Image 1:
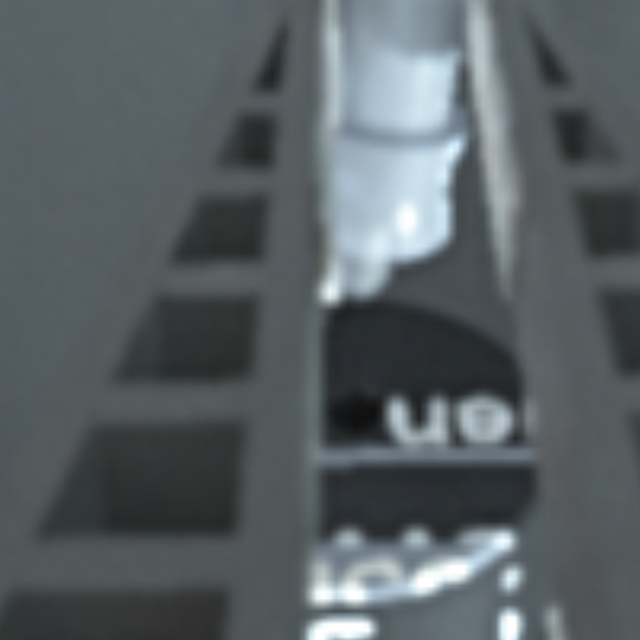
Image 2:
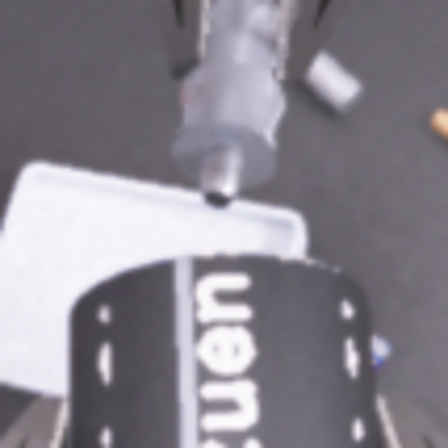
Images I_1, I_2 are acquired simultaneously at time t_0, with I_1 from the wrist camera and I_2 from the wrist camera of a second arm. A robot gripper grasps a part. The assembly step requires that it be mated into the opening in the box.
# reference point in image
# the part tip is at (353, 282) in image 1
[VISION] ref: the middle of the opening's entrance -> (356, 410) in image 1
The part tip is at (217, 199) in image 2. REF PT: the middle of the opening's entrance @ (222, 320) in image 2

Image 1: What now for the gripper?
Tilt the part's rear end 10° left and 6° toward the camera, pivoting on its tip. Shift the part 2.3 mm away from the camera. Then guide it straight in.
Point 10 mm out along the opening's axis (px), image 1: (354, 331)
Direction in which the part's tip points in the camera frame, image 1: [-0.15, 0.93, 0.32]
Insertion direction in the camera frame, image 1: [0.02, 0.91, 0.42]
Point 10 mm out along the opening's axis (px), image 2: (219, 255)
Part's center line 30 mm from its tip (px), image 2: (241, 39)
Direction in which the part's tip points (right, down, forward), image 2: [-0.13, 0.91, -0.39]
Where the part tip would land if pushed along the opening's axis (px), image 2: (223, 314)
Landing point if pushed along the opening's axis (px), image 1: (357, 426)
